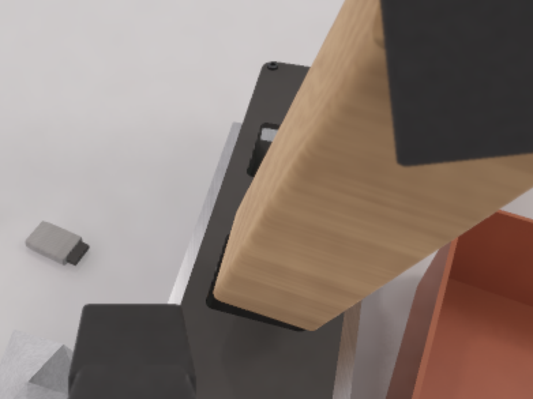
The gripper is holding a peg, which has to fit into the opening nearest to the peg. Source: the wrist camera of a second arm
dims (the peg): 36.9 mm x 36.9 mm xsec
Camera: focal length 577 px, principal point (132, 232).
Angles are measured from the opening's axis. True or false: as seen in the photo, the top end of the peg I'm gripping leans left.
False
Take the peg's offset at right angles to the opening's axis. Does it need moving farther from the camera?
Yes.
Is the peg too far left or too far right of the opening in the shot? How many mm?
Right, 3 mm
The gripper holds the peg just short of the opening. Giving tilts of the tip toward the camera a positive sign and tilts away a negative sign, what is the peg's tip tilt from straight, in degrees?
-14°
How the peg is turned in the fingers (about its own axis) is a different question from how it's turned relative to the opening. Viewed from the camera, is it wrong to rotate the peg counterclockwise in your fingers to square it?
Yes
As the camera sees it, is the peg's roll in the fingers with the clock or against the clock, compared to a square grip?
against the clock
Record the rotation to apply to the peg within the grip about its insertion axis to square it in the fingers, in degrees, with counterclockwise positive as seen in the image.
-5°
